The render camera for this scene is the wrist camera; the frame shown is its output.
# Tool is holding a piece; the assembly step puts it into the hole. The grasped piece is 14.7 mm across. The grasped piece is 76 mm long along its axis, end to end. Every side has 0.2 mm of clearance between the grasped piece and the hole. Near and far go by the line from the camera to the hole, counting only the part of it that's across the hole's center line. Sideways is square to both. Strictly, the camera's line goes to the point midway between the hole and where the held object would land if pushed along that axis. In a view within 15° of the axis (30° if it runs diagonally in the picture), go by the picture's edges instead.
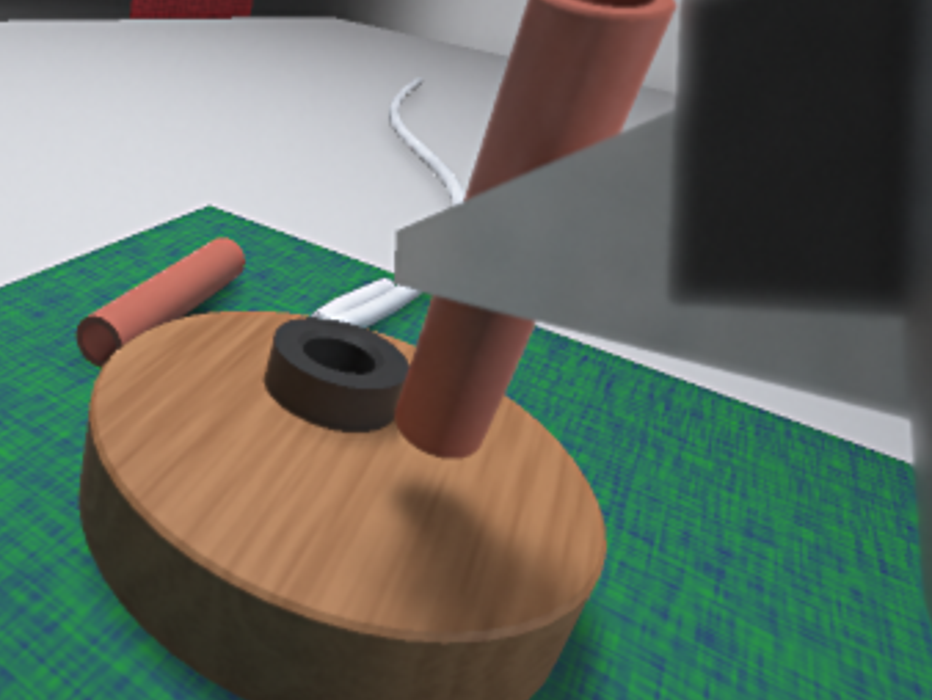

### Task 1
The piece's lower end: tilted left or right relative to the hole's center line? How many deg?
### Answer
0.5° right
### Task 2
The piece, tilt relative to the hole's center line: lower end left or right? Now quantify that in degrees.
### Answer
0.5° right
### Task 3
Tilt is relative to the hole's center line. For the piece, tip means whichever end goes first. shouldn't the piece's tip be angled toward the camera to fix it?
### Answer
yes
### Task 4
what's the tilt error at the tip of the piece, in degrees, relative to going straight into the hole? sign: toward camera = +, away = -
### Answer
-16.2°
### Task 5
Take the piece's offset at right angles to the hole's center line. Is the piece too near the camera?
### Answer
Yes
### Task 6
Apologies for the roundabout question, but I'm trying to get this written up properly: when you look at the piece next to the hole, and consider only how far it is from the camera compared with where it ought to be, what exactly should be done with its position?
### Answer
Move it farther from the camera
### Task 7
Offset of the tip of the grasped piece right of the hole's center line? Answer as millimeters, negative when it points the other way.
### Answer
20.6
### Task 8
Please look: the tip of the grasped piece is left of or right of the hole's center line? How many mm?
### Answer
20.6 mm right
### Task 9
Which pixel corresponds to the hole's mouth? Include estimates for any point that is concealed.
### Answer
(340, 350)
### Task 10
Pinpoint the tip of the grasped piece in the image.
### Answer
(438, 424)
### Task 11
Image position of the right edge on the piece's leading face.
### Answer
(483, 439)
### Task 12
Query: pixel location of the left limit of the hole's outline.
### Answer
(305, 339)
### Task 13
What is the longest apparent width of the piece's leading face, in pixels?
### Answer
93
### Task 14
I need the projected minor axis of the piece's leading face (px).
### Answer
61
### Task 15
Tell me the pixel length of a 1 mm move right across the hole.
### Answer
5.0
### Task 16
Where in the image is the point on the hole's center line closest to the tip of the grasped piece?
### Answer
(345, 331)
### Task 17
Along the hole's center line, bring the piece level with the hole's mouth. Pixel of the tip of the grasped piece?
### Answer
(431, 445)
